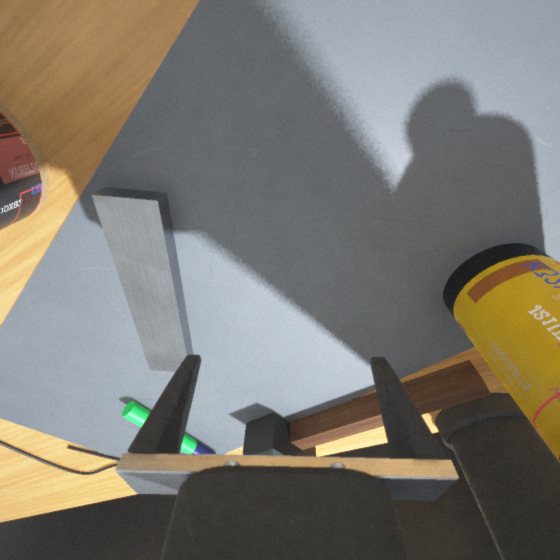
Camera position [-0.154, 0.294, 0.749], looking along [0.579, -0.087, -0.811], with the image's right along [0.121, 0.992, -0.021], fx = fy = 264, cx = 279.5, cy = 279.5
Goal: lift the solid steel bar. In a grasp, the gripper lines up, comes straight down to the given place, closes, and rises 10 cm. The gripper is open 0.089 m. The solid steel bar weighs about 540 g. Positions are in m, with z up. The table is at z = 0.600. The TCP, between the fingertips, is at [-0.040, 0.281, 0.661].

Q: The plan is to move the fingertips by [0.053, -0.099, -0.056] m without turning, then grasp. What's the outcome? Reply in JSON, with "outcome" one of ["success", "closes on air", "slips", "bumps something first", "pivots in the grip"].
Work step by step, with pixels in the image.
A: Open fingertips: [123, 350] and [227, 352]
Their height above the table: 0.006 m
Way in: clear.
The fingers overlap it by 0.008 m from their tips.
Width at the pads: 0.034 m
Once gripped, the pads press on it head-on.
Weight: about 540 g
Center of mass: [156, 299], 0.059 m horizontally from the middle of where it's gripped
That's more twist than the pads can resist.
Answer: {"outcome": "pivots in the grip"}

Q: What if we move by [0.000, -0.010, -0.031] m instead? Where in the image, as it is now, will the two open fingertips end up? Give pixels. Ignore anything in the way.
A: [198, 317] and [341, 319]

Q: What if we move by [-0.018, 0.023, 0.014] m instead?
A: [229, 354] and [435, 356]

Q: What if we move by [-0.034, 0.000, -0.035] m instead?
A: [199, 268] and [359, 269]

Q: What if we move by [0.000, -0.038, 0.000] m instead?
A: [132, 362] and [296, 364]

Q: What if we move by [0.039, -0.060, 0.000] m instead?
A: [126, 402] and [267, 404]
